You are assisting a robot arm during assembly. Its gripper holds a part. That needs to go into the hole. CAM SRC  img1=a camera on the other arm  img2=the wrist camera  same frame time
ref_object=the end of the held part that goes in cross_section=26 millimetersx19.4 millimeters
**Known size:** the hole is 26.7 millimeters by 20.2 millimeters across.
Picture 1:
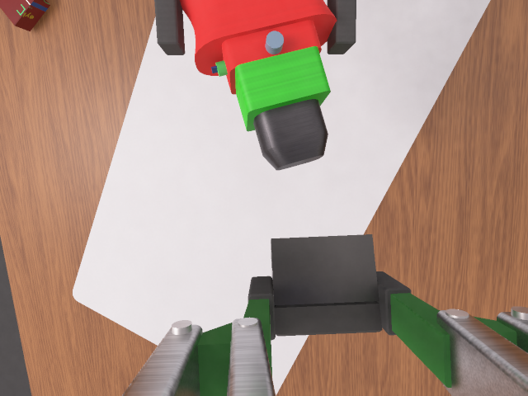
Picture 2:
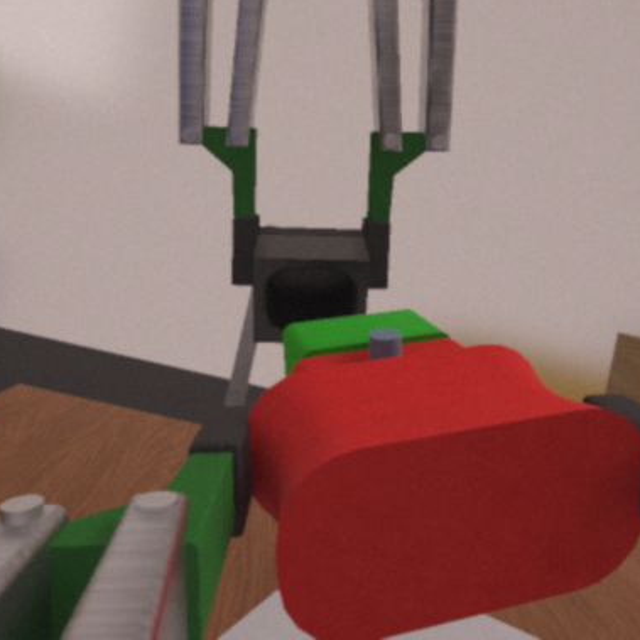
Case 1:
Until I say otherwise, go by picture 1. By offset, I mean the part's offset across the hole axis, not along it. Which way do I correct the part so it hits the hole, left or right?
right
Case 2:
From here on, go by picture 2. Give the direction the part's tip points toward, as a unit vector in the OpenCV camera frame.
[-0.23, -0.16, 0.96]
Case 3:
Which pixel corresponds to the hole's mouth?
(310, 302)
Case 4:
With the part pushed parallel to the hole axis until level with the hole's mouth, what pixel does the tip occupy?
(324, 298)
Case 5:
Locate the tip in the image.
(328, 345)
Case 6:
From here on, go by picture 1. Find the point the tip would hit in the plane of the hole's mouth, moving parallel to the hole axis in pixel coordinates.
(304, 238)
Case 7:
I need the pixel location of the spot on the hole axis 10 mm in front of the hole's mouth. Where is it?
(313, 212)
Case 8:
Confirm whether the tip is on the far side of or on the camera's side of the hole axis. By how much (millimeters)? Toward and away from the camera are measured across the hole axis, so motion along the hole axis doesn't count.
camera's side, 2 mm
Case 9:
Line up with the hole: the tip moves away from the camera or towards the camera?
away
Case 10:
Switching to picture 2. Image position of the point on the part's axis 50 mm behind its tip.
(404, 437)
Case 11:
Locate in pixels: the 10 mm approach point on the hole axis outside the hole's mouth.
(310, 317)
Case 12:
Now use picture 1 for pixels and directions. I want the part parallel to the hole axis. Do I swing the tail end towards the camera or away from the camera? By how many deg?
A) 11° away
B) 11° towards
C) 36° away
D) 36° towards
A
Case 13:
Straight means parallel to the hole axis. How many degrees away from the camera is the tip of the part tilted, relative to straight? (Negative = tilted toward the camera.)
11°
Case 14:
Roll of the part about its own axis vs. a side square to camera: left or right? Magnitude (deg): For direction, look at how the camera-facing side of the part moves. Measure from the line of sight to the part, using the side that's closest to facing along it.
right, 13°
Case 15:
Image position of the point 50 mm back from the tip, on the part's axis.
(264, 43)
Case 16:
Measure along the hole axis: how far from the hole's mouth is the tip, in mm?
30 mm
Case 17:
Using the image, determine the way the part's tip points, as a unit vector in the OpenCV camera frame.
[0.28, 0.96, -0.03]
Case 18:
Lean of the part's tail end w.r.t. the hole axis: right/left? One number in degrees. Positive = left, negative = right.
12
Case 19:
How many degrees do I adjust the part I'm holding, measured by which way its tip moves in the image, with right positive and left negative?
-12°
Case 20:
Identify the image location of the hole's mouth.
(315, 238)
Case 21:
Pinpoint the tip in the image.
(299, 163)
